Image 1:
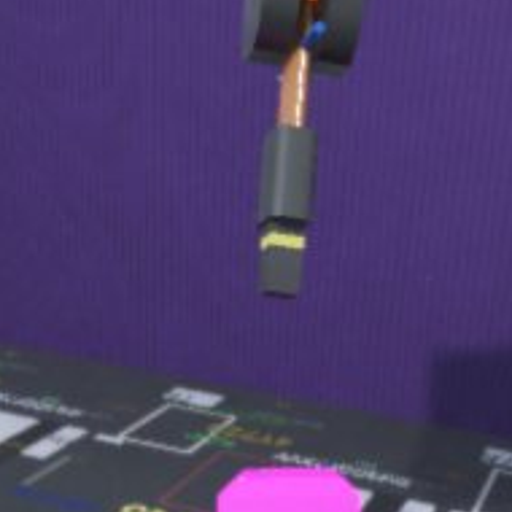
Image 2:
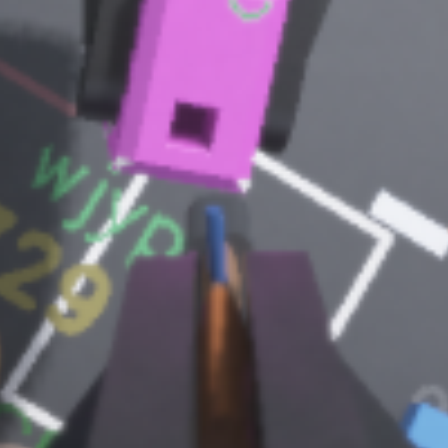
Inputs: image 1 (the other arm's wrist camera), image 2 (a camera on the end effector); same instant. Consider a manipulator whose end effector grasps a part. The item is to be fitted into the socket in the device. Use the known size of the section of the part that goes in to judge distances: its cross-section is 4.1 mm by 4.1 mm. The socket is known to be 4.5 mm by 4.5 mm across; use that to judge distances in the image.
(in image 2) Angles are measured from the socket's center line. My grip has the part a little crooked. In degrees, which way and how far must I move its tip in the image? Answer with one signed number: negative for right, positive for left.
6°
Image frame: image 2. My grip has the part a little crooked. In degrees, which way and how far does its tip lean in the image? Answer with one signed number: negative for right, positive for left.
-6°
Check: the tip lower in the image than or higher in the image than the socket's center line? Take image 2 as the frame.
Lower
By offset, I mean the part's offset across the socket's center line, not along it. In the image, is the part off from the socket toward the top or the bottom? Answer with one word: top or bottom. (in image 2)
bottom
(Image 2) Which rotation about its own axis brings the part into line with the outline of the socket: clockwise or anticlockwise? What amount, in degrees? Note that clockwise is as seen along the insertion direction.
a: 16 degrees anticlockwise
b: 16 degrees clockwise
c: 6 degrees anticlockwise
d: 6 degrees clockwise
b
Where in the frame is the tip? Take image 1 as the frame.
(278, 295)
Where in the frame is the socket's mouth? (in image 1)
(289, 470)
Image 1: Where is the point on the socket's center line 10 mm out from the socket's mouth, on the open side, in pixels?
(288, 385)
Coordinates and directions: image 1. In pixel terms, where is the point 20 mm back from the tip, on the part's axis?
(291, 131)
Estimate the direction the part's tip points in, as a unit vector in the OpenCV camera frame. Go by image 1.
[-0.08, 1.00, -0.04]
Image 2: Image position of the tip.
(218, 214)
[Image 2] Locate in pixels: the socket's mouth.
(192, 126)
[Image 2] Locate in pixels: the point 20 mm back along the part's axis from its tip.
(221, 285)
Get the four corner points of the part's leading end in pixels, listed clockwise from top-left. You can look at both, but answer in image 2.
(194, 194), (239, 190), (242, 234), (197, 237)
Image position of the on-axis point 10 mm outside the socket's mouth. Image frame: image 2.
(203, 147)
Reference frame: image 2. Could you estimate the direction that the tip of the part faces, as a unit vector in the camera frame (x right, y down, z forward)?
[-0.01, -0.23, 0.97]
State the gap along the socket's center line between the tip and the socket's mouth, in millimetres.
21.0
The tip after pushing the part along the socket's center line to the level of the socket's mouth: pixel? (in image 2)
(195, 162)
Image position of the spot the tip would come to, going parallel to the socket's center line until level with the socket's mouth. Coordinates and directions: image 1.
(280, 469)
